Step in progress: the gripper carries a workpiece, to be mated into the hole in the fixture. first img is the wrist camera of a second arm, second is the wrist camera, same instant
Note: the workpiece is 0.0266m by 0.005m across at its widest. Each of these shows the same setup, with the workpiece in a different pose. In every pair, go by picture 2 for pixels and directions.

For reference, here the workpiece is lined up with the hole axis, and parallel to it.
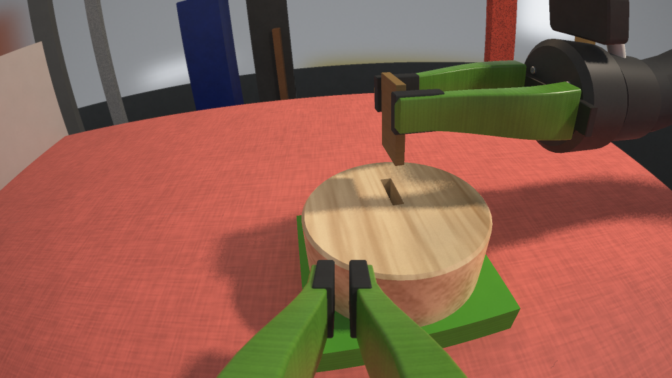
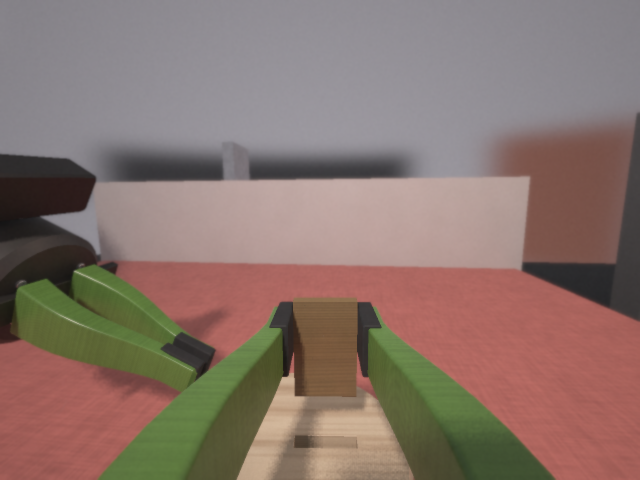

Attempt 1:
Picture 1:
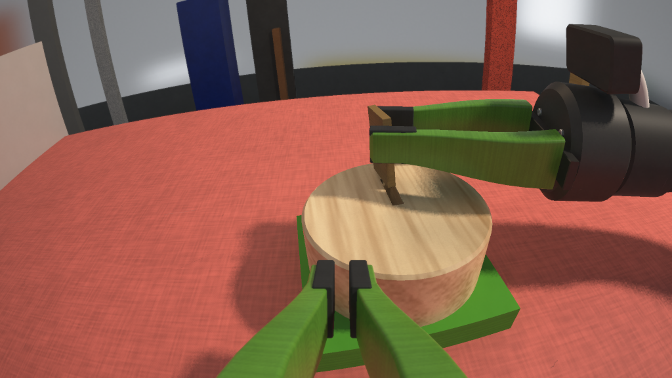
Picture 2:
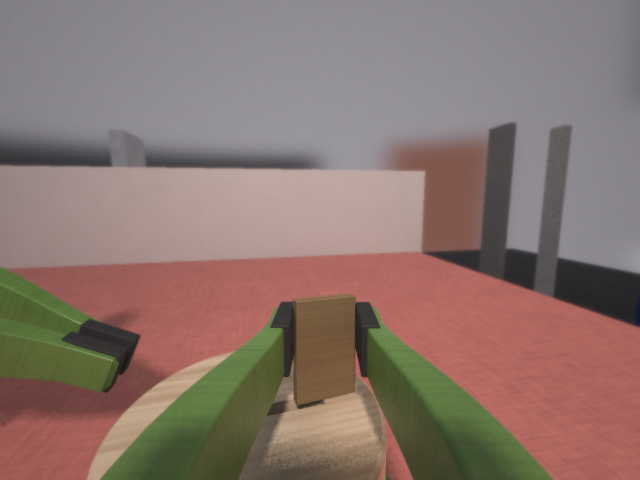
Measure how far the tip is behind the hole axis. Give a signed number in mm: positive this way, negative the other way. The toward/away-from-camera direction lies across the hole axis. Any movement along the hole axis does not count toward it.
4.0
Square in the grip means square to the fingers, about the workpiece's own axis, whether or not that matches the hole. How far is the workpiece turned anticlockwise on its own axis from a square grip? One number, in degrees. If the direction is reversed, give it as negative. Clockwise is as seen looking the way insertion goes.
22
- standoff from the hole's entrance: 0.8 mm

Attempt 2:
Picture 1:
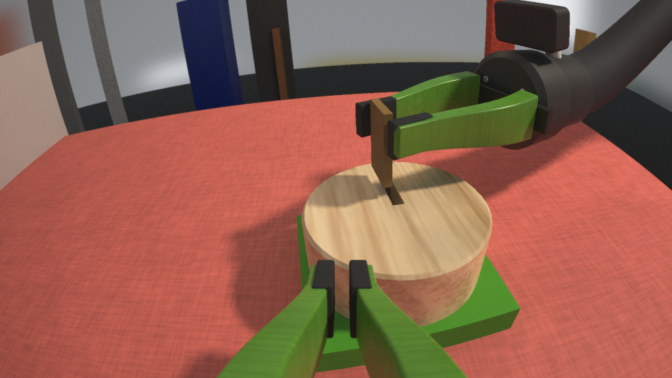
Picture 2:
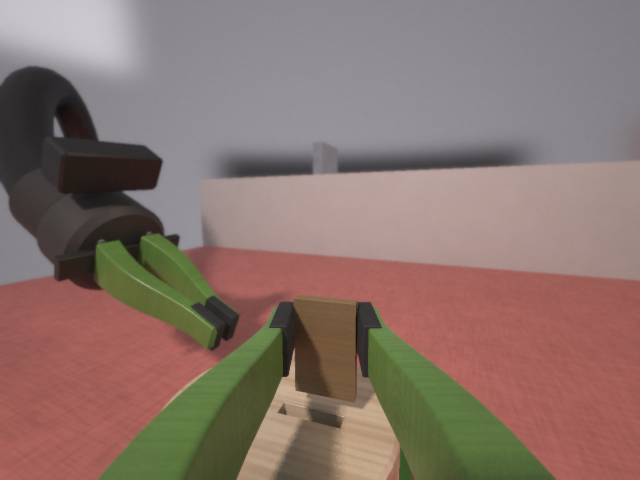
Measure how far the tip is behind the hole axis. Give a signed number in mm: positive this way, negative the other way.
3.1
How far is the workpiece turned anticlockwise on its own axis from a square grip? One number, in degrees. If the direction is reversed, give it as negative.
-16
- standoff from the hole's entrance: 7.8 mm

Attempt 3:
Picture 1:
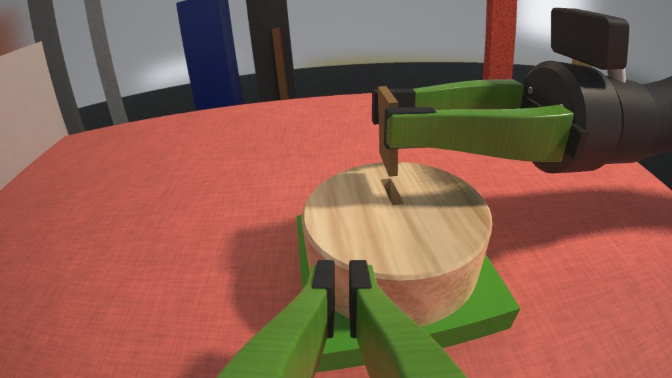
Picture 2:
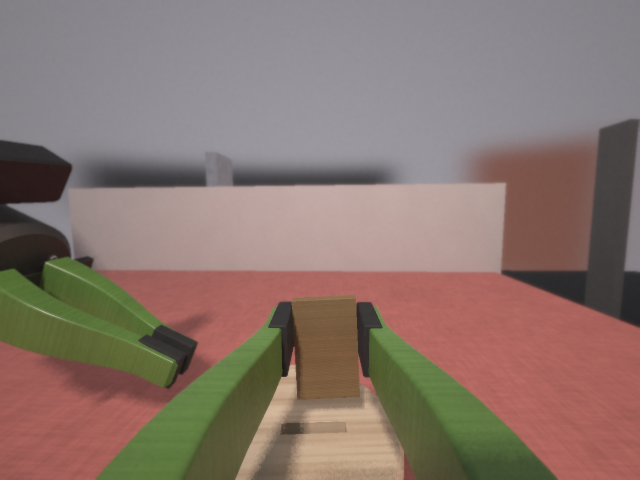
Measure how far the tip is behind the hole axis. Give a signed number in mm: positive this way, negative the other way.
0.8
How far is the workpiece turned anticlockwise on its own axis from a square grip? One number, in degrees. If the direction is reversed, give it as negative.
0
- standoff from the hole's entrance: 14.3 mm

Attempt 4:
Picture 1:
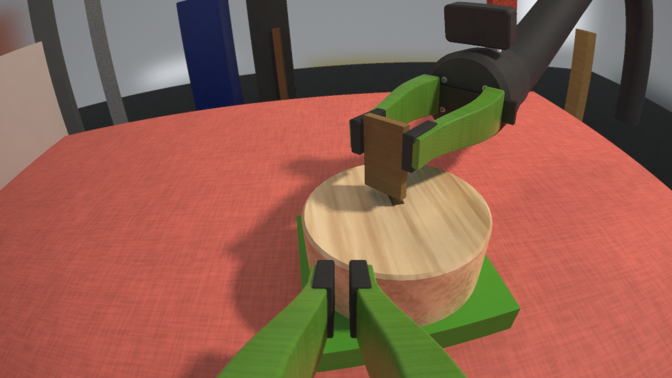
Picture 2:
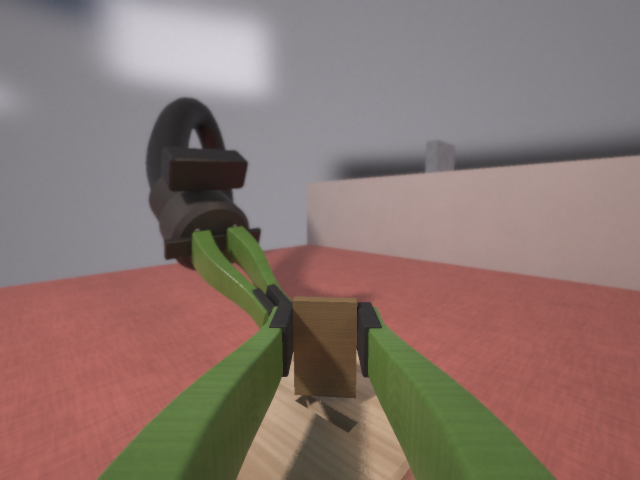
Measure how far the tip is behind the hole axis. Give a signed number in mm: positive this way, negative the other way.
6.6
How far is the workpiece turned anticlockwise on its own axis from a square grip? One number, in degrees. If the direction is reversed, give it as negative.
-4
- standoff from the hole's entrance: 3.4 mm
